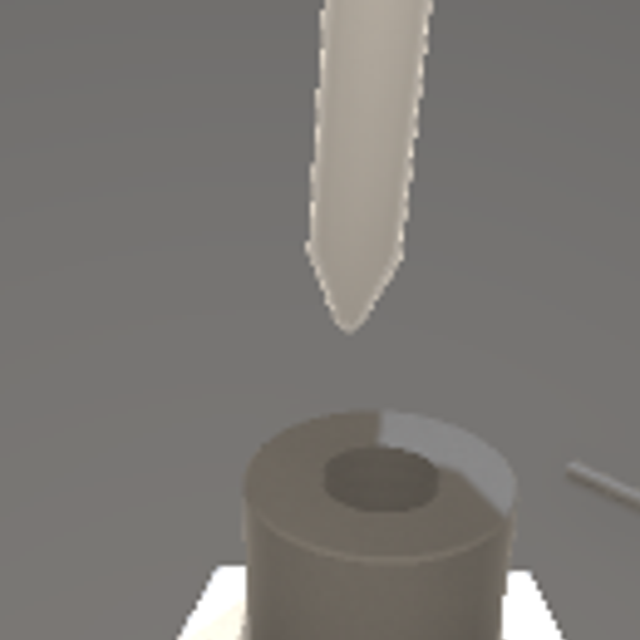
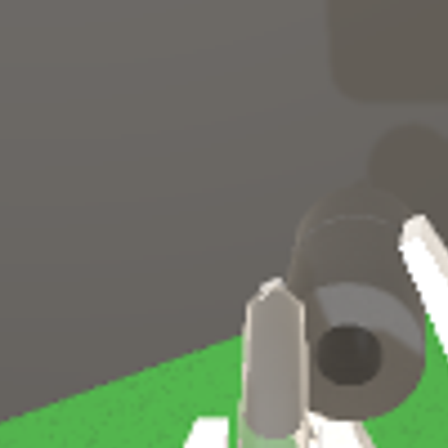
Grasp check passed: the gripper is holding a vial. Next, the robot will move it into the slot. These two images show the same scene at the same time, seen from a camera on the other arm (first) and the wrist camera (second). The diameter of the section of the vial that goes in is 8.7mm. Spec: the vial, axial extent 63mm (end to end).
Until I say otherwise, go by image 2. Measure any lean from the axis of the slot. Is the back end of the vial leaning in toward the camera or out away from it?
away
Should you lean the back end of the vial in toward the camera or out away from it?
toward
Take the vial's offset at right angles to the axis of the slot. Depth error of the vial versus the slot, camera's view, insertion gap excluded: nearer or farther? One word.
nearer
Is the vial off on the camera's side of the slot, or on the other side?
the camera's side
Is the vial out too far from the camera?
No
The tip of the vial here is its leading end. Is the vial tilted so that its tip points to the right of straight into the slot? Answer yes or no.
no
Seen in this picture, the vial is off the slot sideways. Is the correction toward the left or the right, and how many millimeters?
Toward the right, 12.9 mm
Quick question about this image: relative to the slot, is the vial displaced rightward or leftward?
It's displaced leftward.
